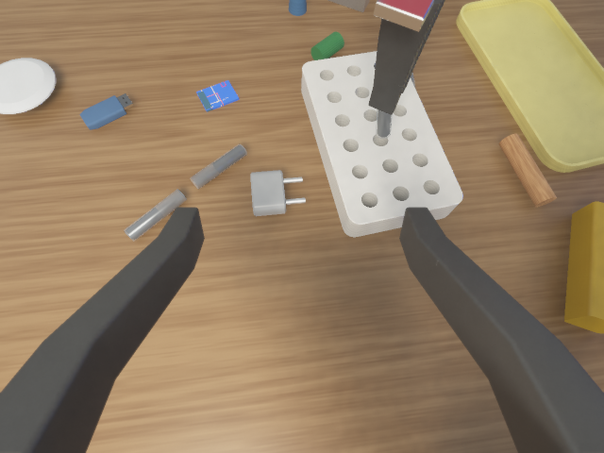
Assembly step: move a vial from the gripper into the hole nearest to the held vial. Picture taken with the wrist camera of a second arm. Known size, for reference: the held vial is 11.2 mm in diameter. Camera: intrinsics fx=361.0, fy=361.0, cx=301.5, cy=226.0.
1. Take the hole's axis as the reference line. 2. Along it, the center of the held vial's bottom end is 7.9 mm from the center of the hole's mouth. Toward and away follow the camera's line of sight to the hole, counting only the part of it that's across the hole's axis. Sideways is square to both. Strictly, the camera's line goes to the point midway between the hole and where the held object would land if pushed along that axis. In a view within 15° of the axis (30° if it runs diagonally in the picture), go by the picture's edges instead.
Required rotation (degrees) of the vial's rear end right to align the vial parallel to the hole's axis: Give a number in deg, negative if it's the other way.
+13

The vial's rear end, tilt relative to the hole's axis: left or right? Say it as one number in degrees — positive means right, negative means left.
-13

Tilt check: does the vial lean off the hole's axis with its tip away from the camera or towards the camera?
towards

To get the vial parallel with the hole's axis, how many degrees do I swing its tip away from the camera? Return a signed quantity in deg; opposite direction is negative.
+7

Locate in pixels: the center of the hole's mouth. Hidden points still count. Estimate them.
(380, 139)

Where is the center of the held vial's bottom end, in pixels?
(383, 134)

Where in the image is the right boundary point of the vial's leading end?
(389, 135)

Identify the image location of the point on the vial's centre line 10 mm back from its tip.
(383, 124)

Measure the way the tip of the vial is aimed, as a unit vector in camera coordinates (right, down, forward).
[0.14, 0.55, 0.82]

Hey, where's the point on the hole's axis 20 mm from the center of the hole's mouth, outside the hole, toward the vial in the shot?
(386, 123)

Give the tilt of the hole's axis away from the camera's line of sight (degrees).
38

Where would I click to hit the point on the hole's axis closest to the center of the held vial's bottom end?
(382, 133)

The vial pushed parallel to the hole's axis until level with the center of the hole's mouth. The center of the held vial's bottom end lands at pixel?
(380, 140)
